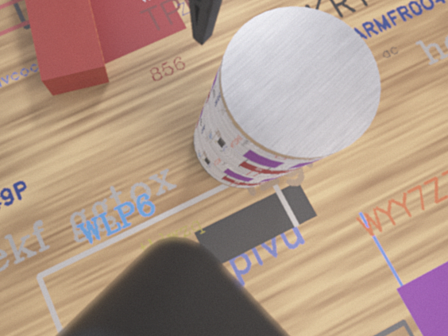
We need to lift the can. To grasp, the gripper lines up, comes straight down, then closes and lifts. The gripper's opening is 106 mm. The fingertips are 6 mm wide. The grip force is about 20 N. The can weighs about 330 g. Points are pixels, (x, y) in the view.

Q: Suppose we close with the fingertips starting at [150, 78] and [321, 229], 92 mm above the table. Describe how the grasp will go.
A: It slips out as the fingers close.
